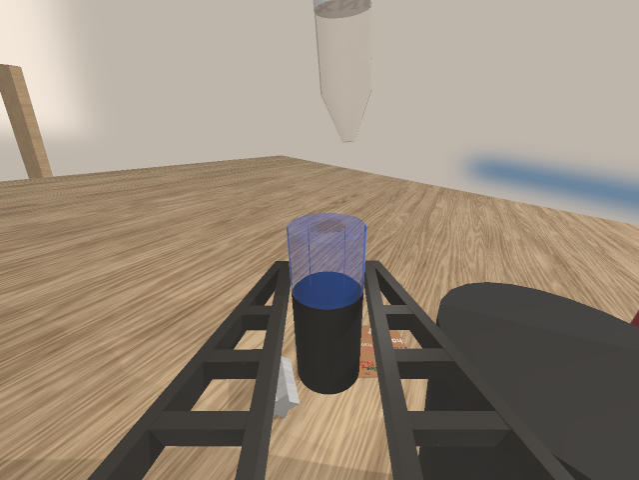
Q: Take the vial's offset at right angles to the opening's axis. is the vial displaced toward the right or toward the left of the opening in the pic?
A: toward the right
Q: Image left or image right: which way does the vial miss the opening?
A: Image right
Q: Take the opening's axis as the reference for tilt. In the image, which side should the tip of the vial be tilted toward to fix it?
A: Left
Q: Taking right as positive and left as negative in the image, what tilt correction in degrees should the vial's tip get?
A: -4°
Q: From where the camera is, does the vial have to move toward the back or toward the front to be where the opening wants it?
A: back
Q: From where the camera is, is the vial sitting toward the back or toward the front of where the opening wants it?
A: front
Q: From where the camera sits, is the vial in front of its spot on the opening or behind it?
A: in front
